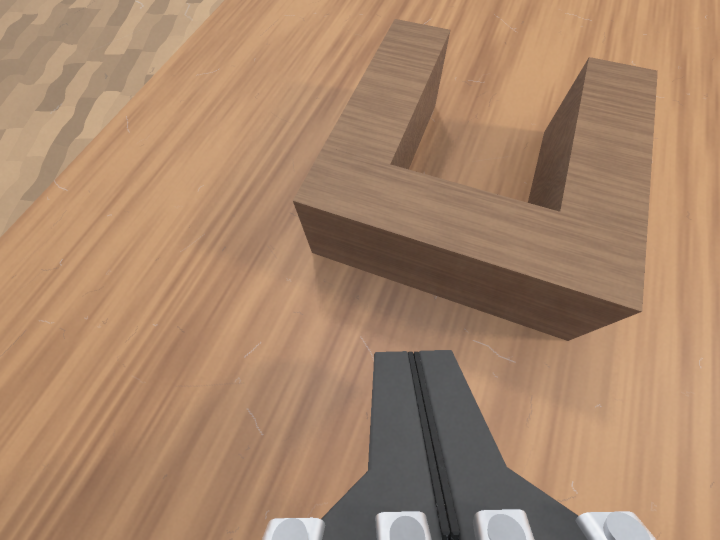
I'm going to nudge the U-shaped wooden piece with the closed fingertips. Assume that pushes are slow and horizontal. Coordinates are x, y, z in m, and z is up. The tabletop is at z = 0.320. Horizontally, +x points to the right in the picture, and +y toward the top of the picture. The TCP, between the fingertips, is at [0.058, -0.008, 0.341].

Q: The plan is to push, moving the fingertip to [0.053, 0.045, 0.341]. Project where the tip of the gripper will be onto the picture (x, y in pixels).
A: [385, 194]

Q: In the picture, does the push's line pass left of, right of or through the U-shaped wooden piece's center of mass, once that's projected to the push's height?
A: Left of it

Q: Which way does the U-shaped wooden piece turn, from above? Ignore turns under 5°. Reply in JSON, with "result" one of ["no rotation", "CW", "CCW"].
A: {"result": "CW"}
